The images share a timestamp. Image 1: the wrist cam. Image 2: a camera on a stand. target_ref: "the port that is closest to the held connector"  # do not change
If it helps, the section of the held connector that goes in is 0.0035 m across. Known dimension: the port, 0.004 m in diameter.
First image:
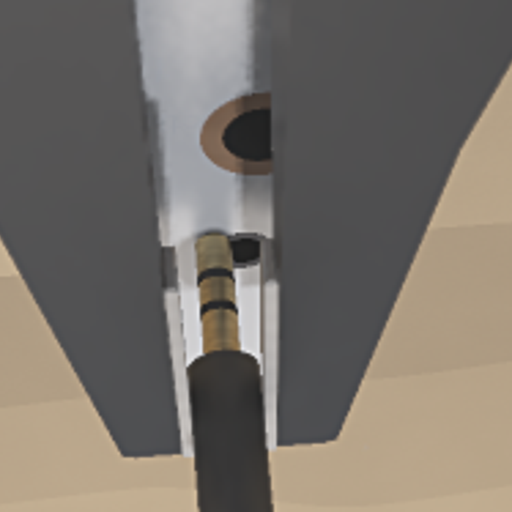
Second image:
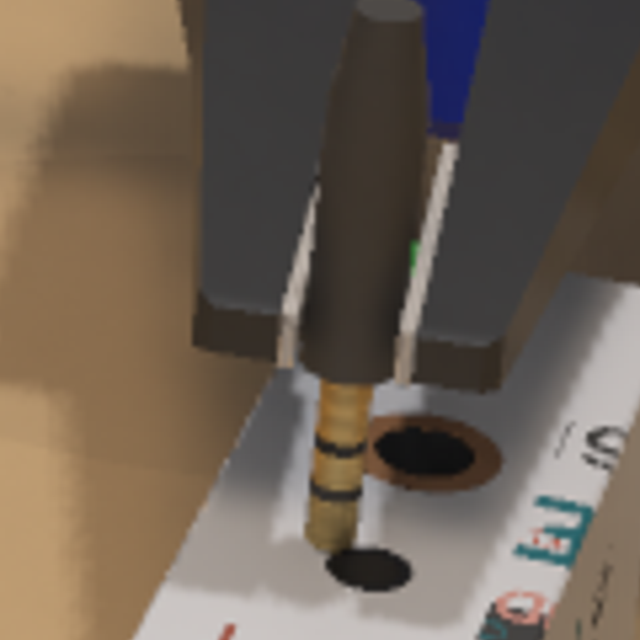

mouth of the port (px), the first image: (243, 250)
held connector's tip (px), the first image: (212, 240)
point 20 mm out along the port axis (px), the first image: (261, 433)
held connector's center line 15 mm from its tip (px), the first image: (224, 378)
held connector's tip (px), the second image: (329, 544)
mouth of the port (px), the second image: (369, 569)
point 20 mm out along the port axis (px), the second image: (399, 306)
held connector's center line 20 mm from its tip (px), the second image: (358, 282)
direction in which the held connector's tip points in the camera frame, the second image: [-0.03, 0.91, 0.42]
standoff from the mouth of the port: 0 mm
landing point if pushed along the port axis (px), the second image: (329, 546)
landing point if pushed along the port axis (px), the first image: (212, 239)
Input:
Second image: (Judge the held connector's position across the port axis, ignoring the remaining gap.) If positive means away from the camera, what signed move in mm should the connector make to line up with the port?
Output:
-2 mm
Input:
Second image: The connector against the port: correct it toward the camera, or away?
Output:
toward the camera
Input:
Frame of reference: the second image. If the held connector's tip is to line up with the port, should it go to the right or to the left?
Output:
right
